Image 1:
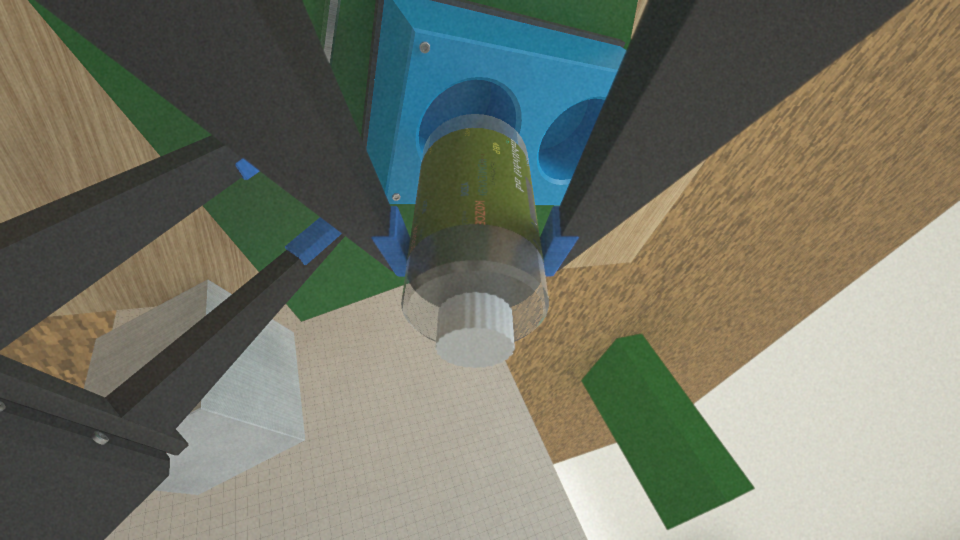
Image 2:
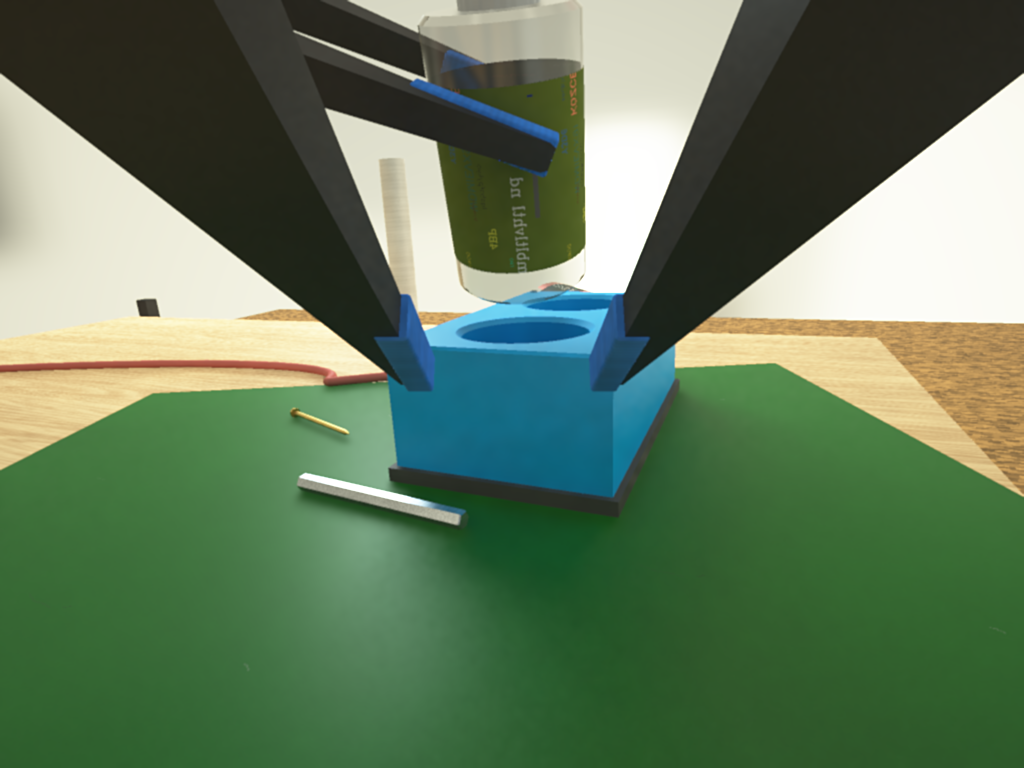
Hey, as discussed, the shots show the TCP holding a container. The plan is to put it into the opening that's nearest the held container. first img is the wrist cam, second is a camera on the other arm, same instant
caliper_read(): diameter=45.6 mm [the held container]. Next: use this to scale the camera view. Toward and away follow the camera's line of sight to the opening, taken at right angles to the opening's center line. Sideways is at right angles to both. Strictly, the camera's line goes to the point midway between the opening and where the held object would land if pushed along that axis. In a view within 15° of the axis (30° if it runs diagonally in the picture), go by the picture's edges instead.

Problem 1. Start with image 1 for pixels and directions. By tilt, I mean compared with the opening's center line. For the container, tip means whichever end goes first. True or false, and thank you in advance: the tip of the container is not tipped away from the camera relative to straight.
False
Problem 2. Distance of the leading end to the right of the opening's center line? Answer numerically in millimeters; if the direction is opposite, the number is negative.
-4.7
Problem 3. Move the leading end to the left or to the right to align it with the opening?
right
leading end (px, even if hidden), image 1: x=475, y=160
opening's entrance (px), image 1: x=470, y=133
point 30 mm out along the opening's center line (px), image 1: x=494, y=170
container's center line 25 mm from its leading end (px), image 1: x=475, y=197
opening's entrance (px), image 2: x=525, y=328
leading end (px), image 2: x=522, y=275
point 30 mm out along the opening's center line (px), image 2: x=521, y=246
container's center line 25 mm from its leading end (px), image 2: x=516, y=207
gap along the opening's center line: 20.1 mm
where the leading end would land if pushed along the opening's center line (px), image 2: x=525, y=331
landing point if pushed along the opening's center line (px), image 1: x=459, y=136
